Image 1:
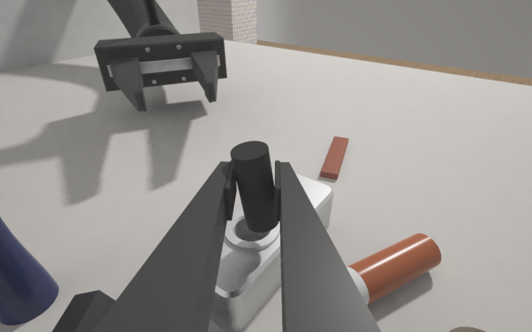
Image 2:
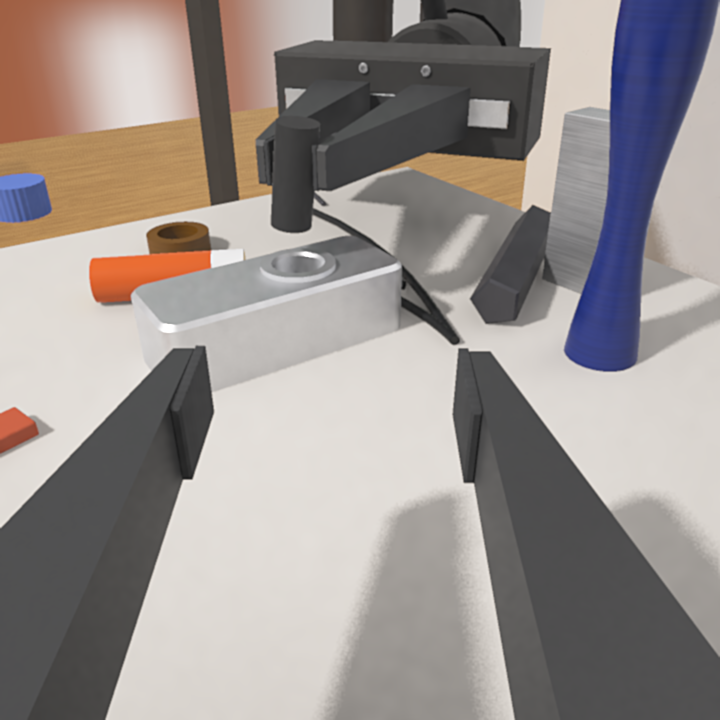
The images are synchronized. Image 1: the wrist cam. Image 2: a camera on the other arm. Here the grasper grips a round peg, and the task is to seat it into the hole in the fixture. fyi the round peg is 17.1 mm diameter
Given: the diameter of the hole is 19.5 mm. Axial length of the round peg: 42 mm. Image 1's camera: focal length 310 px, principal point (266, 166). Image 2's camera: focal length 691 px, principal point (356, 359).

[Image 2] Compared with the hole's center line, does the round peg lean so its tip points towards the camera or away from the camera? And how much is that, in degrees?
4° away
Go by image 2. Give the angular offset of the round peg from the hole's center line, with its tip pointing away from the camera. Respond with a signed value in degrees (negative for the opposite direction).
4
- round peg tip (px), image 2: (291, 224)
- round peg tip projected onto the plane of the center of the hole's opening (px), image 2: (292, 252)
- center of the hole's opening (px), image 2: (298, 262)
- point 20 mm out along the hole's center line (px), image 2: (295, 214)
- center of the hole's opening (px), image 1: (251, 227)
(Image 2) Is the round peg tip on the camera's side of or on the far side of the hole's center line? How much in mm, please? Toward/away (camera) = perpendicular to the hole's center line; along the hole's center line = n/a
10.3 mm to the far side
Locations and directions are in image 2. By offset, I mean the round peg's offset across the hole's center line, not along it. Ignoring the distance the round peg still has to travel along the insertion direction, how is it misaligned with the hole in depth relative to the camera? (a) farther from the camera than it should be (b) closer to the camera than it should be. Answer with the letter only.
a
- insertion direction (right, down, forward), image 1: [0.00, 0.85, 0.53]
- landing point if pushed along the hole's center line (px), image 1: (262, 238)
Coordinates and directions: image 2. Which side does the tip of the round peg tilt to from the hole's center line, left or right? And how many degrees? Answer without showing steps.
7° left
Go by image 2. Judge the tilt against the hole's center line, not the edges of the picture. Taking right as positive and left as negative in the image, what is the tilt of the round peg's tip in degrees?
-7°
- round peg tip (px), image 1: (262, 220)
